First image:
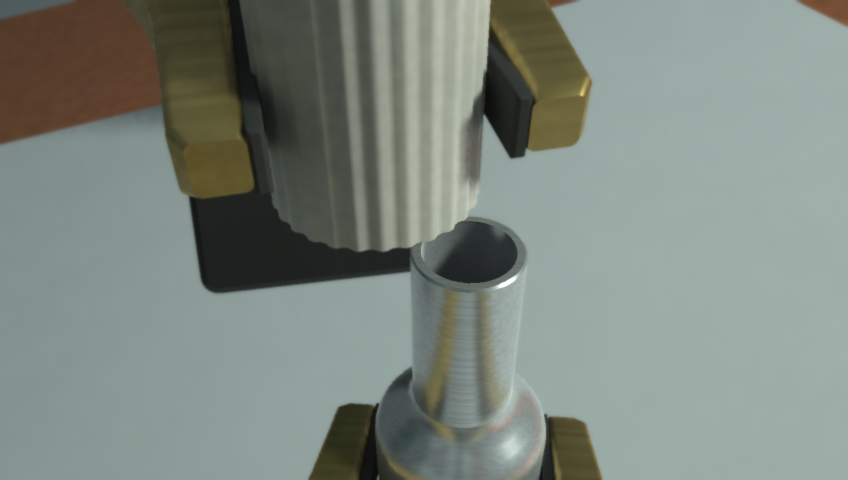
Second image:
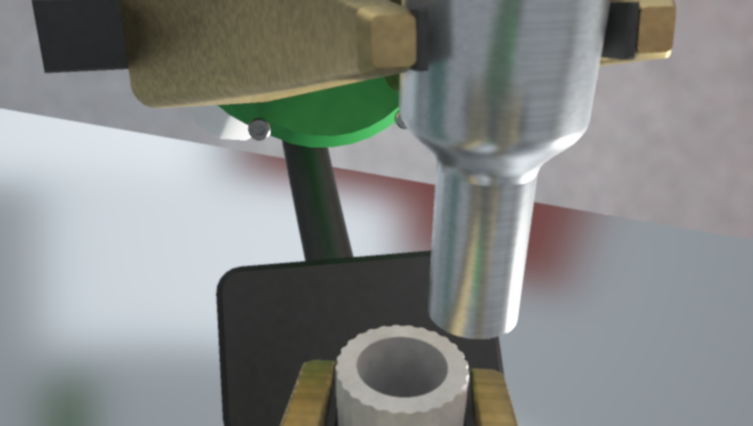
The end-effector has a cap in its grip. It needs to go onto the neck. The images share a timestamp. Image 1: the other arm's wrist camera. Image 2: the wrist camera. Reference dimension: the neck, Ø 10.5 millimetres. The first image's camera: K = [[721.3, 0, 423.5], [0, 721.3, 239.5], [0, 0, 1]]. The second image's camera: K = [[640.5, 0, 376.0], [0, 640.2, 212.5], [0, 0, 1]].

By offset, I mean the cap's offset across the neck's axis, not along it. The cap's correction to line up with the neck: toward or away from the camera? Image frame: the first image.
Away
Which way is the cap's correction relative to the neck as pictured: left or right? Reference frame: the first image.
Right
